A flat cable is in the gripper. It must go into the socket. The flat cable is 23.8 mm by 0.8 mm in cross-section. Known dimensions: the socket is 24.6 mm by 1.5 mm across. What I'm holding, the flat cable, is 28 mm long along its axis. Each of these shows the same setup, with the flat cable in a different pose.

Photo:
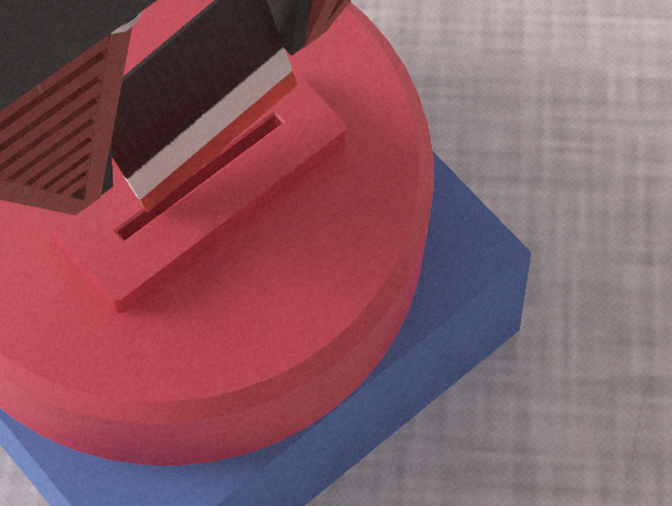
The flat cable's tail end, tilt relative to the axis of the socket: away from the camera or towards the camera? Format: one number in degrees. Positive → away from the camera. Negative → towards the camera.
-2
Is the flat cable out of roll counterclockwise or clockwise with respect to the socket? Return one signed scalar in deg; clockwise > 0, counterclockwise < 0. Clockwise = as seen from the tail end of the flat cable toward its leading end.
0
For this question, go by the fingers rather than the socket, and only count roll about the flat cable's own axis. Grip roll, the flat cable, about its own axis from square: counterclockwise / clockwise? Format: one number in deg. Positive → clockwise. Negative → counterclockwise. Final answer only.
0
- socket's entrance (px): (200, 175)

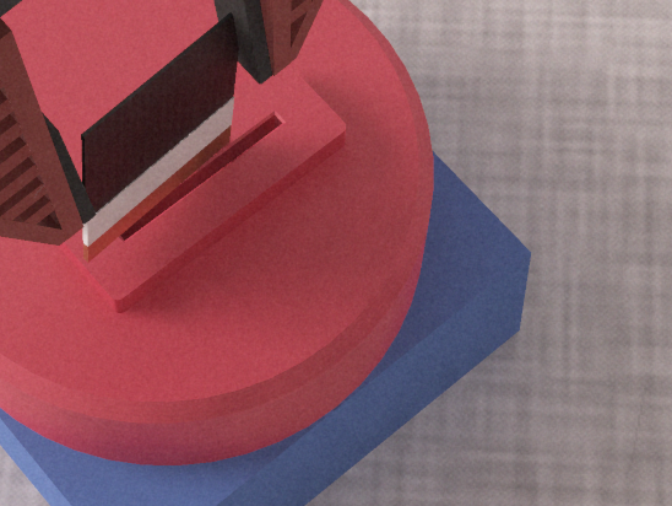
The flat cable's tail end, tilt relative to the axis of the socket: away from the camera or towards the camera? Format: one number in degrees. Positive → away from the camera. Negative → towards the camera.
3
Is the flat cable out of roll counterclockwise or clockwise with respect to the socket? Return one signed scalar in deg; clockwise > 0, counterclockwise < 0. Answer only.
-7
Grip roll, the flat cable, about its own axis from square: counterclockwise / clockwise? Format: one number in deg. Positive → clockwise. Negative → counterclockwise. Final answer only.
-7
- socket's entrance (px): (200, 175)

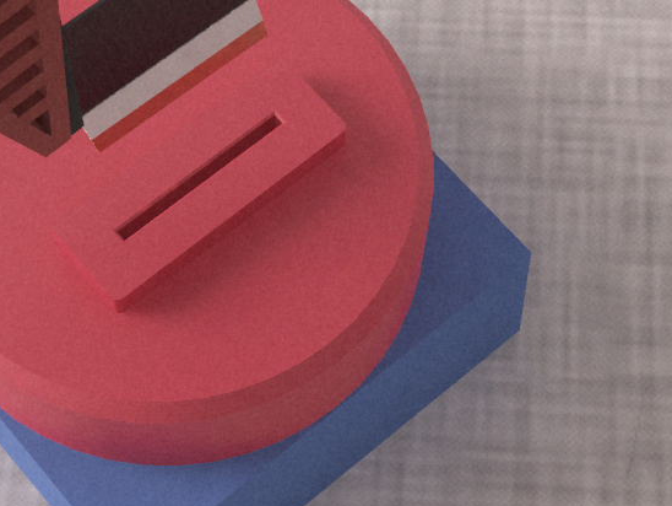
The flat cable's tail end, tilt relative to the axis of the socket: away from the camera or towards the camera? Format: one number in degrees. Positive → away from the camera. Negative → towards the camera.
-5
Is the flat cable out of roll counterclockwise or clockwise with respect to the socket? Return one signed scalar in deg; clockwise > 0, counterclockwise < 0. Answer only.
6
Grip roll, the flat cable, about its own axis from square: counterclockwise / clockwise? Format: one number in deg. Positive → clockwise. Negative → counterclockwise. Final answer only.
8
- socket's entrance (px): (200, 175)

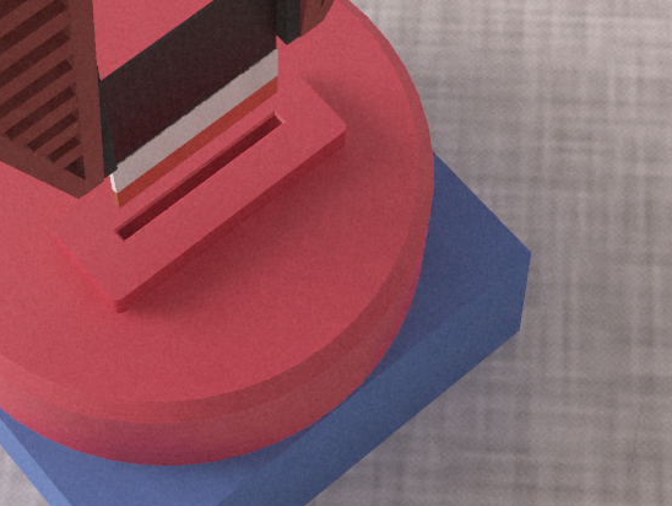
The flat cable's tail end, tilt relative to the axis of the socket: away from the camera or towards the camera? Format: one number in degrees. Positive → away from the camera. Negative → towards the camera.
0
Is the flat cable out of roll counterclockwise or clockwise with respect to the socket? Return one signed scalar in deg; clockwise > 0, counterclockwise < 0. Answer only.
0
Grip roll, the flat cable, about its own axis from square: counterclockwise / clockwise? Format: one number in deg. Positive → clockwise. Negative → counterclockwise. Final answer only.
0
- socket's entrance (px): (200, 175)

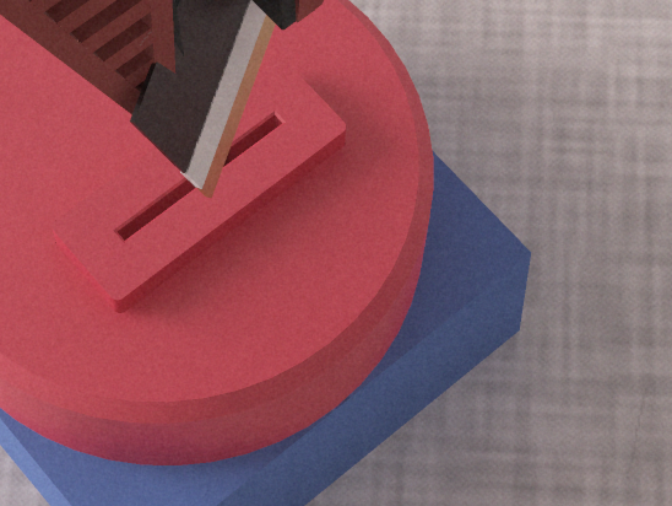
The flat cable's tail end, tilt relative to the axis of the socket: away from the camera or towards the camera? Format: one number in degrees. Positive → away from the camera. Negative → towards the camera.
-9
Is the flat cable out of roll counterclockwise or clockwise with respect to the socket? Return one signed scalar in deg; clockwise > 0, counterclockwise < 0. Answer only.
-29
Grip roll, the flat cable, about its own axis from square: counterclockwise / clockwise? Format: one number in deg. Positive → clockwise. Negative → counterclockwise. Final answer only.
-29
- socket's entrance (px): (200, 175)
